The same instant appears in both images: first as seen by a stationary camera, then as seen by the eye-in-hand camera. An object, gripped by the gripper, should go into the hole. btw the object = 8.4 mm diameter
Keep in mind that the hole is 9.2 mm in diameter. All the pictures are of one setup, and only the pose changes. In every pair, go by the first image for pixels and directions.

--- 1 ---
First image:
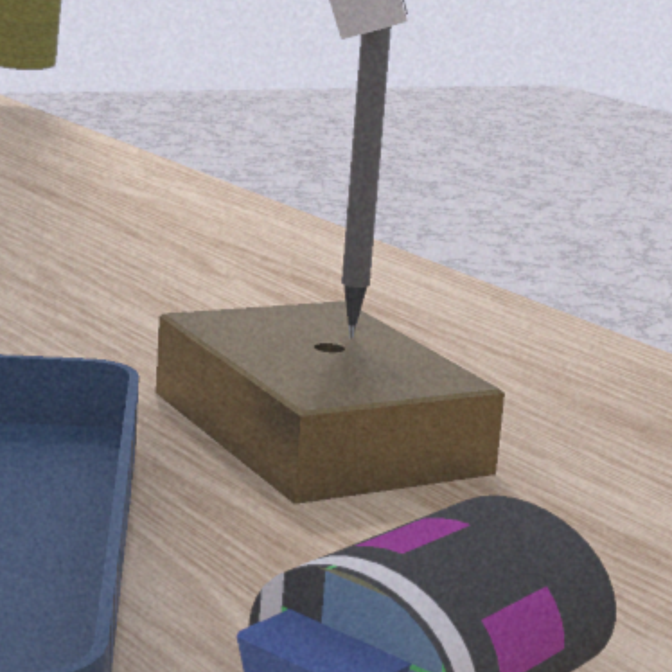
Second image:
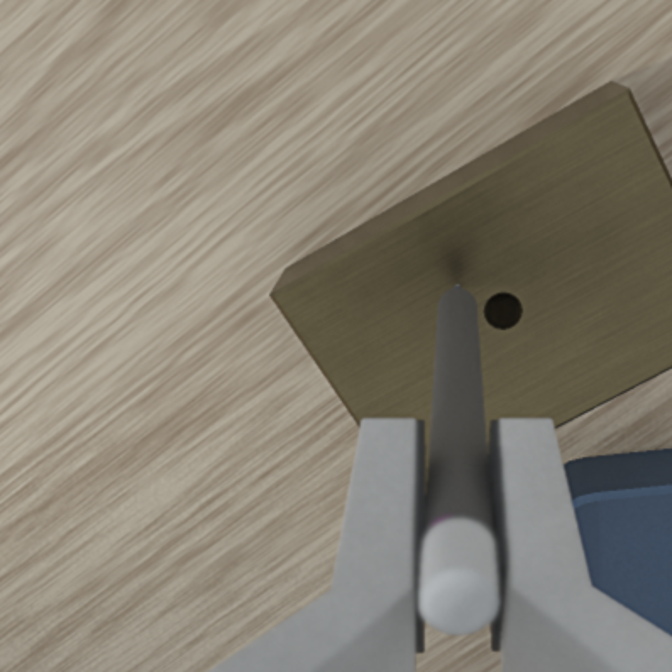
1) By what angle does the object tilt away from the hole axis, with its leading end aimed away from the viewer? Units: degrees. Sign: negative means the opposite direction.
-1
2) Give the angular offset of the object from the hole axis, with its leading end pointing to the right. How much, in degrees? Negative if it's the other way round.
0
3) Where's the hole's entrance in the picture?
[329, 347]
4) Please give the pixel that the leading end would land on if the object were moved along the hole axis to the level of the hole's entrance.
[351, 339]

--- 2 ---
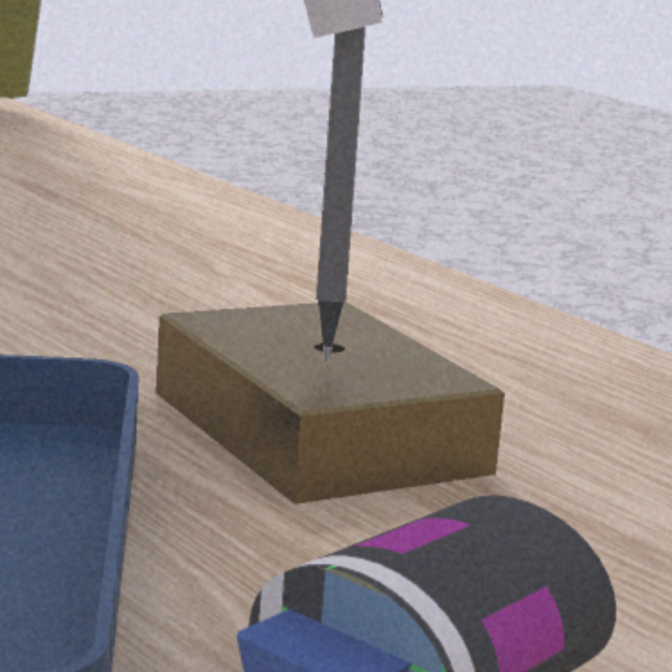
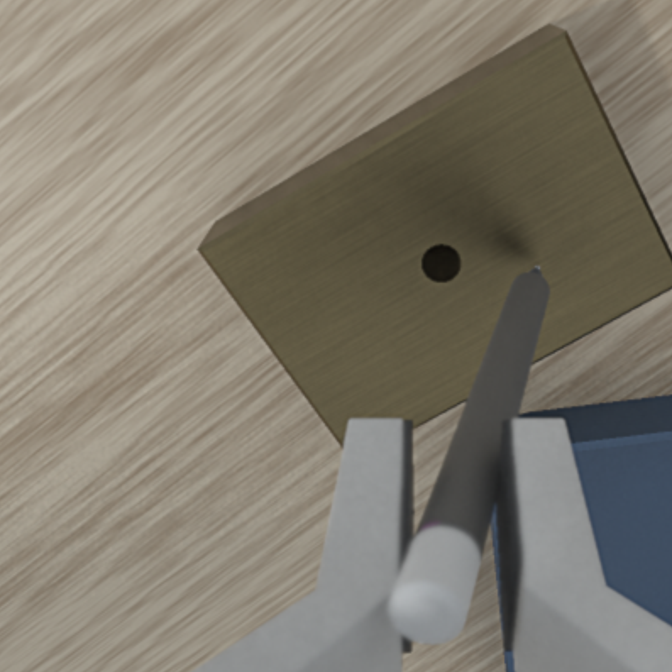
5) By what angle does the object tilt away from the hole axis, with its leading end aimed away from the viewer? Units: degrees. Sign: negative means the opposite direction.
-14
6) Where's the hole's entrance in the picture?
[329, 347]
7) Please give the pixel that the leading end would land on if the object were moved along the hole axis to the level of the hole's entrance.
[325, 370]
